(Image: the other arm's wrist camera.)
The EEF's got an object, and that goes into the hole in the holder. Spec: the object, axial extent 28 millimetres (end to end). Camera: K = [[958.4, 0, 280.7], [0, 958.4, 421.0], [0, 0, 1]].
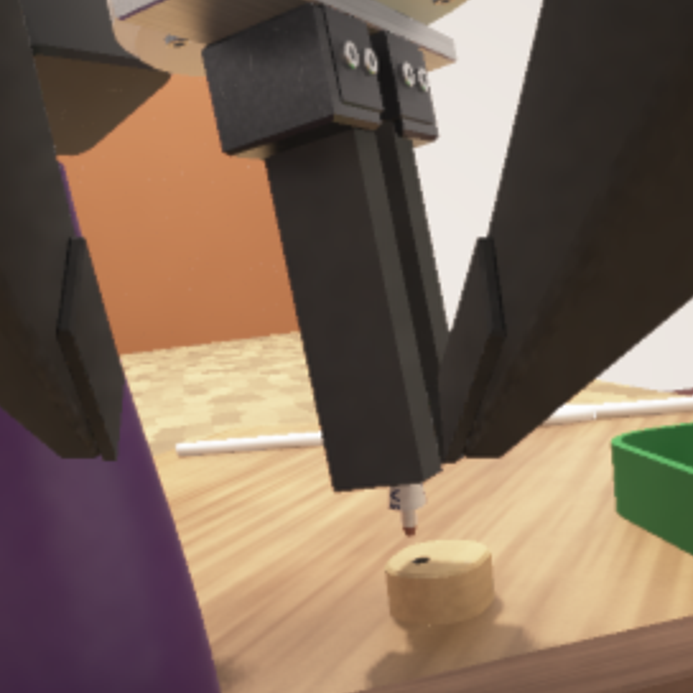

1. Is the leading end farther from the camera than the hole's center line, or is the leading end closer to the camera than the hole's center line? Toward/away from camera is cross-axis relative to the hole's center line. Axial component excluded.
closer
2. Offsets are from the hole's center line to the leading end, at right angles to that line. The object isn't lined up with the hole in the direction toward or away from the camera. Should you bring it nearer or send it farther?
Farther
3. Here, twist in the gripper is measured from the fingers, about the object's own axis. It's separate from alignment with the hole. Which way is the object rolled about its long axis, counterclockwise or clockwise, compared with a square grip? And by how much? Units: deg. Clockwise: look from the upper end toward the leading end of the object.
Can't tell exactly from this view: somewhere between 17° clockwise and 44° counterclockwise. I'd look again from closer, or from another side.
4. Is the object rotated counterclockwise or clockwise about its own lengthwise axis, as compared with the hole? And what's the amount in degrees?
Hard to tell from this view: somewhere between 42° clockwise and 19° counterclockwise. A closer look or another angle would help.
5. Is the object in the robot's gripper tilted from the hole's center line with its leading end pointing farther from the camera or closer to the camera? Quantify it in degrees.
Can't tell exactly from this view: probably between 18° closer and 15° farther. A closer look or another angle would help.
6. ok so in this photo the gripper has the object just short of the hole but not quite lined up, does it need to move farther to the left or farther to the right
farther to the right
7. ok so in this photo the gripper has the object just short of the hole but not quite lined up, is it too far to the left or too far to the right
too far to the left
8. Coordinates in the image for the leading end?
[410, 535]
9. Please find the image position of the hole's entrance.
[420, 560]
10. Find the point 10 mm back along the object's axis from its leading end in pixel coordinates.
[406, 487]
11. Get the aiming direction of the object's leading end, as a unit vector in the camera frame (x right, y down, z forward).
[0.11, 0.98, 0.16]
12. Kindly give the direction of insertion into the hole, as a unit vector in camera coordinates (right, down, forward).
[0.12, 0.98, 0.13]
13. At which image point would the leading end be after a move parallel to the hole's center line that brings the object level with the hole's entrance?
[413, 565]
